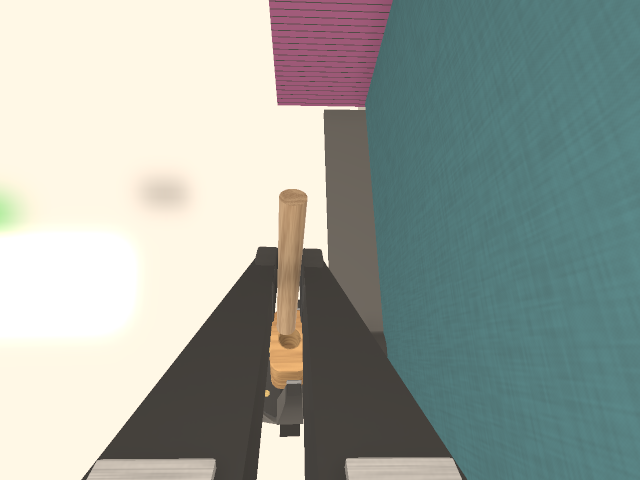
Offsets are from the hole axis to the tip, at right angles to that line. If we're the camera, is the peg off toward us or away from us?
toward us
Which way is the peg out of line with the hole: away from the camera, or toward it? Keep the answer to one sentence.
It is out of line toward the camera.
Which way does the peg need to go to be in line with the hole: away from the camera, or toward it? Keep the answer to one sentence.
It needs to go away from the camera.
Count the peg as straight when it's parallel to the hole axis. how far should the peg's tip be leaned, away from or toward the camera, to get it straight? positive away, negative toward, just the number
+8°
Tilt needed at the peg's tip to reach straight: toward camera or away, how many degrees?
Away, 8°
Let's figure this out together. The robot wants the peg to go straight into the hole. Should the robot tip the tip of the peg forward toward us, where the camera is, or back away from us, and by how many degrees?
Back away from us, 8 degrees.
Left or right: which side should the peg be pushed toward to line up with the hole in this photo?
right
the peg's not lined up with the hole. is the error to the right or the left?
to the left
